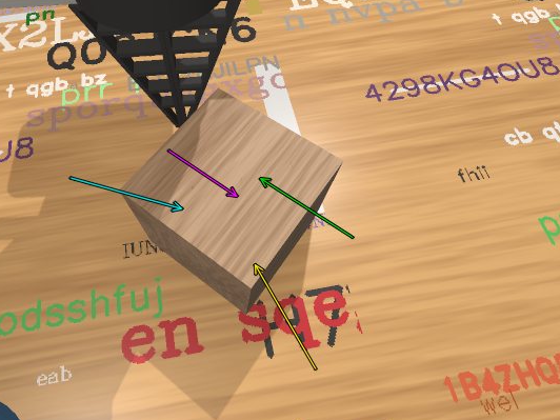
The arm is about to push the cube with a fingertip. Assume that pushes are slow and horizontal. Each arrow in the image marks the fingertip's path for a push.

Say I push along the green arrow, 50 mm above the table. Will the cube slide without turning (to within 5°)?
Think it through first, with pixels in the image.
The push goes from (352, 237) to (260, 178).
In the image, it goes mostly left.
The center of mass is at (232, 207). Projected to the push's height, it's at (232, 190).
The push's line passes above the center of mass.
Pushing left, above the center of mass, turns it counterclockwise.
Answer: No.
